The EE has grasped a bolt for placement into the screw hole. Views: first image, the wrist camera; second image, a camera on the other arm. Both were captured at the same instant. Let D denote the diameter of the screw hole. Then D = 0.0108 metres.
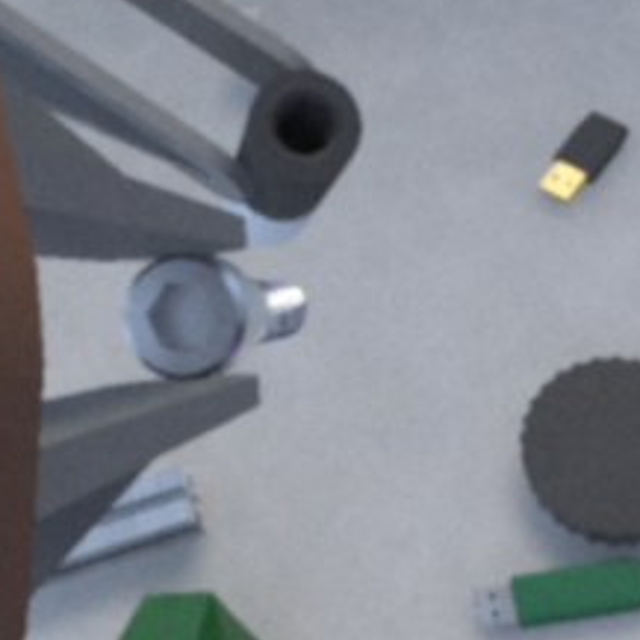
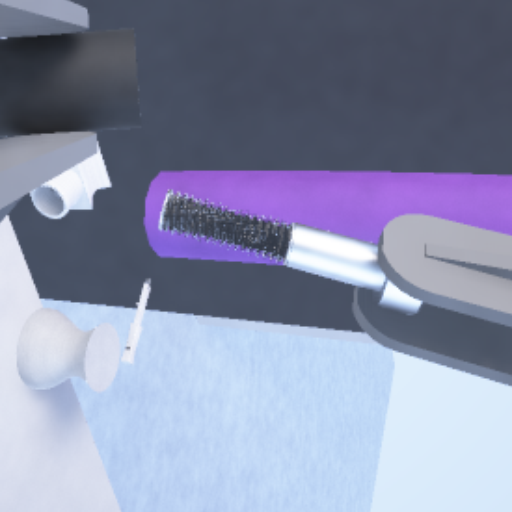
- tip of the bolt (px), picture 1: [278, 310]
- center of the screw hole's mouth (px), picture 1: [305, 125]
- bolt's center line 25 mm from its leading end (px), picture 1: [243, 312]
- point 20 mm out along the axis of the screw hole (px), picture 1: [323, 88]
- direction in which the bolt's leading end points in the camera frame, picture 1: [0.21, 0.00, 0.98]
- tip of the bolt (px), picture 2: [164, 209]
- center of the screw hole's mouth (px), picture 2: [137, 78]
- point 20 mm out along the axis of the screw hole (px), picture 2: [235, 71]
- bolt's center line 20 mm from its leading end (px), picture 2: [251, 233]
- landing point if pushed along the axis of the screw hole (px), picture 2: [147, 210]
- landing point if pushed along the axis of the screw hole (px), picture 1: [276, 313]
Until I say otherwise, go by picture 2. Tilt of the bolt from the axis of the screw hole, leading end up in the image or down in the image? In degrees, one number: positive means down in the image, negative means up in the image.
-18
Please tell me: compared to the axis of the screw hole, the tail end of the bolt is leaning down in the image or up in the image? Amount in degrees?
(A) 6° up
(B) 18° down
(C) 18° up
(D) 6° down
B
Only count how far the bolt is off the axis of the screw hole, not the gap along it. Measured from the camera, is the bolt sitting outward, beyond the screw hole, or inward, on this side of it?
Outward
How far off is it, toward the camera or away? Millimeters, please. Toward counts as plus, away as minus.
-18.1 mm
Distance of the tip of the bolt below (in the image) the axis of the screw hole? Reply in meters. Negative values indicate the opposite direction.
0.0287
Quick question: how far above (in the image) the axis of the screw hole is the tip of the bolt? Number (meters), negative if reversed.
-0.0287
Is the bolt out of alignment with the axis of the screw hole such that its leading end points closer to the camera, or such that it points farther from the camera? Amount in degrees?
9° farther
